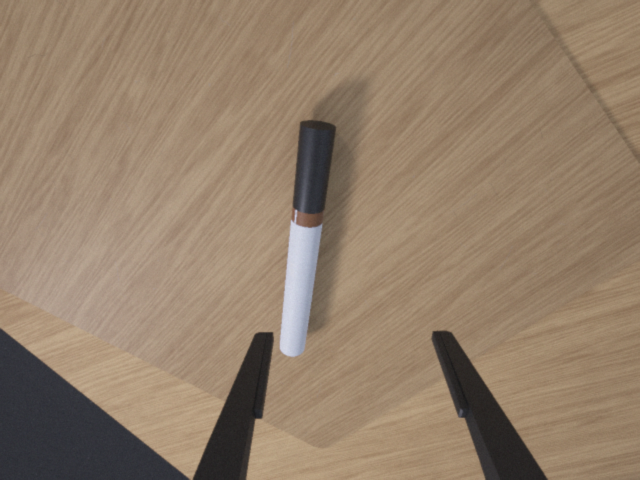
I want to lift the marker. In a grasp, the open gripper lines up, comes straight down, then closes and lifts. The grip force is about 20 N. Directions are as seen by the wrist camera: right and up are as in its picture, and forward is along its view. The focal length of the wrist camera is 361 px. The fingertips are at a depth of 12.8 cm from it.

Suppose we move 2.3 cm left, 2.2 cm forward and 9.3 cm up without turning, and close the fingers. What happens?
The fingers miss it, and close on air.
